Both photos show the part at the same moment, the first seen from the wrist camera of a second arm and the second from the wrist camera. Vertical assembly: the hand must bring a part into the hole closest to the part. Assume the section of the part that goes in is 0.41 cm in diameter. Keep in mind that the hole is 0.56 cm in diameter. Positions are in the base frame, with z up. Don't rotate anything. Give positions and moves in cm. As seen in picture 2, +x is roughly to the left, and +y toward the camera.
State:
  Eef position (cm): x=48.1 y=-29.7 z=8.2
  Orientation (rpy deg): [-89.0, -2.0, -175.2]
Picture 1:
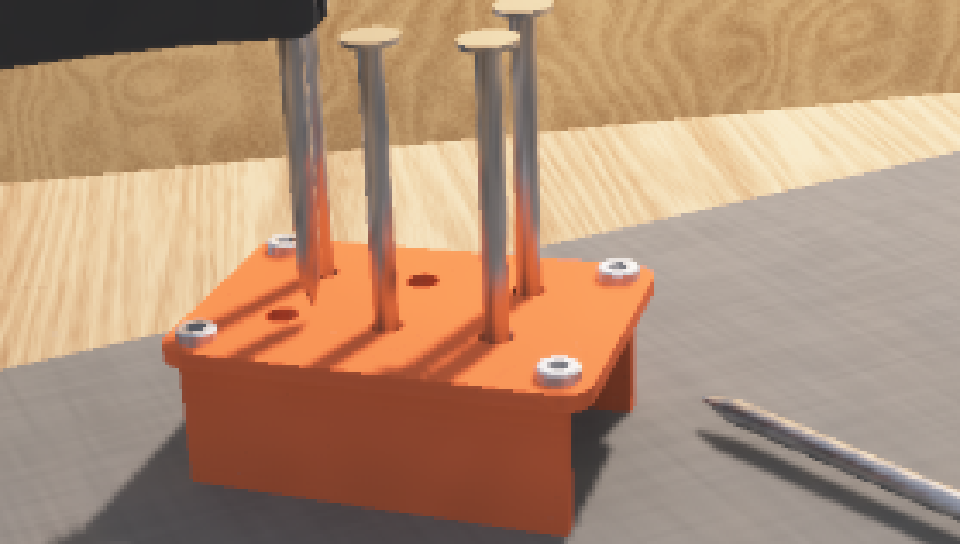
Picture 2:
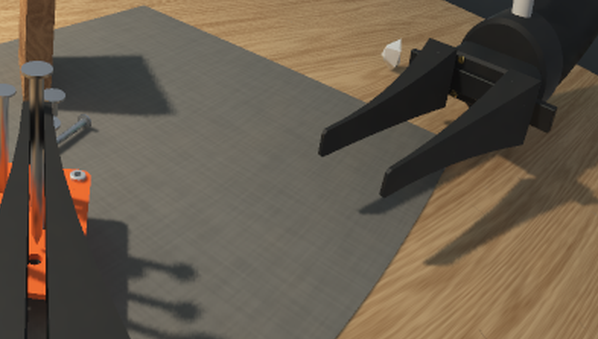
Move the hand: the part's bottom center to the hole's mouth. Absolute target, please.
x=48.1 y=-29.1 z=8.0
